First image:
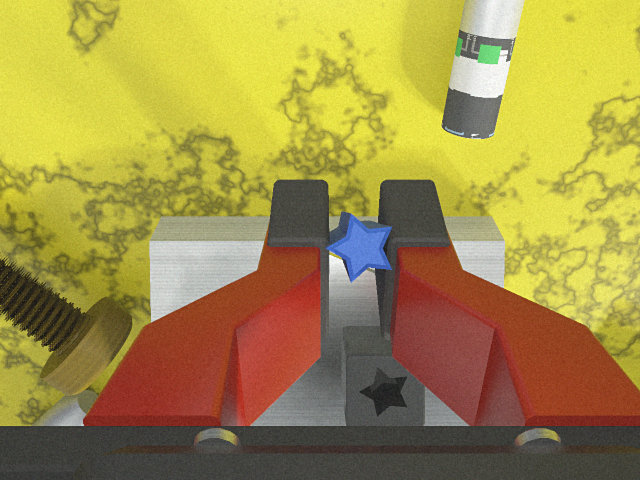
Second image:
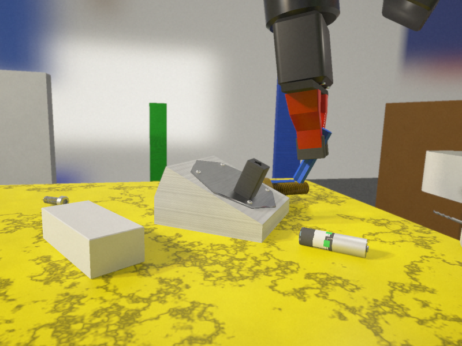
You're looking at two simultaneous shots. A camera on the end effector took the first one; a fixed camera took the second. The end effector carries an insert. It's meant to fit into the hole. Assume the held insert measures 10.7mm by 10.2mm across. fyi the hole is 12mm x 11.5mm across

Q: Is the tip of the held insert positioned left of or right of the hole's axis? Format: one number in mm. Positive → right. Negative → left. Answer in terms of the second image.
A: 38.0

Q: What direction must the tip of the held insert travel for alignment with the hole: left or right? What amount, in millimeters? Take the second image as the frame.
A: 38.0 mm left

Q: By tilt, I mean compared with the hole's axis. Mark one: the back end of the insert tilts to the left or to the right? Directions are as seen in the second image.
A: right

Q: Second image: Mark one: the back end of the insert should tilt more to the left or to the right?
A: left
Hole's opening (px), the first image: [385, 391]
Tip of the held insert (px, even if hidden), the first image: [348, 234]
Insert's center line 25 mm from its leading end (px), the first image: [354, 239]
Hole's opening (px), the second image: [259, 163]
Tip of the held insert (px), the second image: [297, 181]
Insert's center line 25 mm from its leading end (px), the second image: [310, 157]
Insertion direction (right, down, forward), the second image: [-0.40, 0.87, 0.29]
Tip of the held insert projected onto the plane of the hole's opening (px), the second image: [297, 181]
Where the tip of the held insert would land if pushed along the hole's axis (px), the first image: [348, 234]

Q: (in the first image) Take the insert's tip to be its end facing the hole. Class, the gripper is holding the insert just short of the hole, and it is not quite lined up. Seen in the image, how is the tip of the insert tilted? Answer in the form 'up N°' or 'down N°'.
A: down 2°

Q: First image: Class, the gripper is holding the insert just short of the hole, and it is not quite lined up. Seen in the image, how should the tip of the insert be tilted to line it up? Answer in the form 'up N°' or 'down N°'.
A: up 2°
